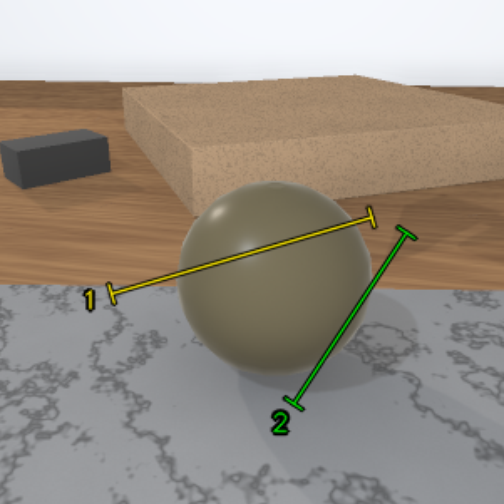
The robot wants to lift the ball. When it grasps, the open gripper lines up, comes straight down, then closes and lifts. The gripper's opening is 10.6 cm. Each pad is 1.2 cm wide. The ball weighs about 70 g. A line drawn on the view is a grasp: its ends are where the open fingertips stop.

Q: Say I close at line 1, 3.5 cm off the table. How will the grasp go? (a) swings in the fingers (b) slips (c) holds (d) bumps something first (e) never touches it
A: c
